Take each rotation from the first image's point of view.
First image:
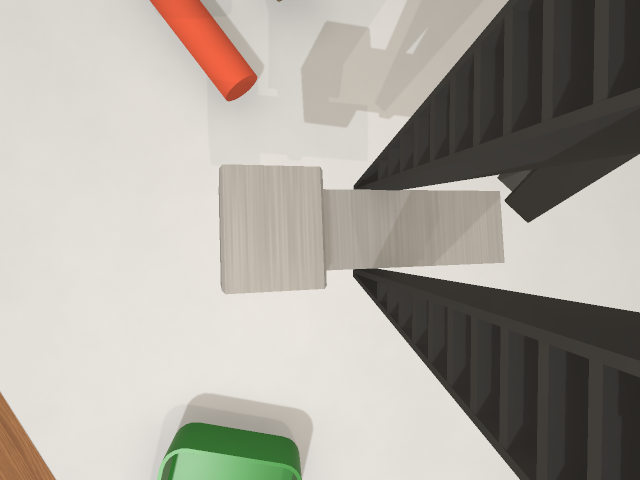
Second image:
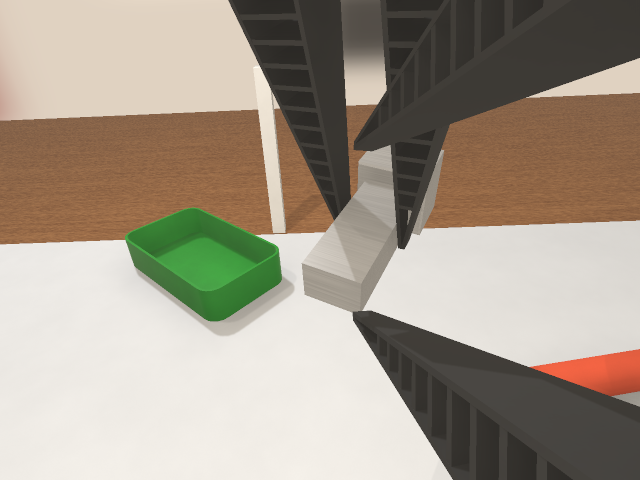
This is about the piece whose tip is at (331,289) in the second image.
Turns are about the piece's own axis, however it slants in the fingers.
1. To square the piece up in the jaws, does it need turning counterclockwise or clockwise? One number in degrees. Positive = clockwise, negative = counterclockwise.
4.9
